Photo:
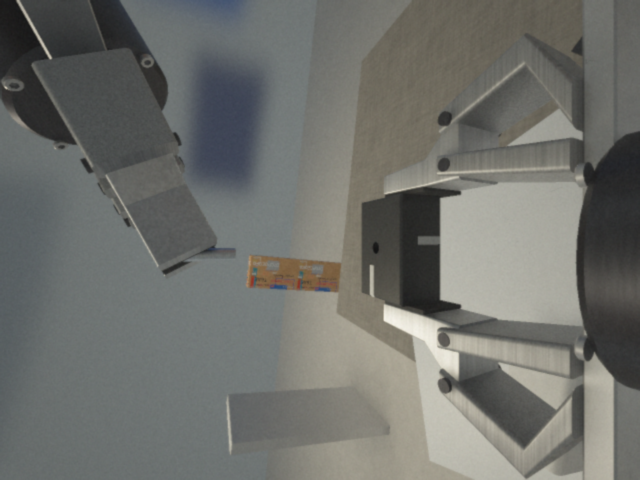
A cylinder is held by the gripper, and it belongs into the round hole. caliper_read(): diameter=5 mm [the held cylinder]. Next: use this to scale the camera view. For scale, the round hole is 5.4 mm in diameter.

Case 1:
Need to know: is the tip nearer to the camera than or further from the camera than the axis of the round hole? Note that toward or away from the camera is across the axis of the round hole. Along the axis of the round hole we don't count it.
Further
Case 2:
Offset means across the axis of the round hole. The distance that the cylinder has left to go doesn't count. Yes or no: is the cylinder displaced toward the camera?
No
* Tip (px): [235, 254]
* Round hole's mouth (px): [375, 247]
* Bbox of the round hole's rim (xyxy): [372, 241, 379, 253]
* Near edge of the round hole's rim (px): [379, 247]
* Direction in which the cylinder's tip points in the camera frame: [0.95, 0.00, 0.32]
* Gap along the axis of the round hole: 58 mm
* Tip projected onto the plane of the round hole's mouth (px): [364, 251]
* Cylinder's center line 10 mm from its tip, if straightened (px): [208, 254]
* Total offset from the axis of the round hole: 11 mm
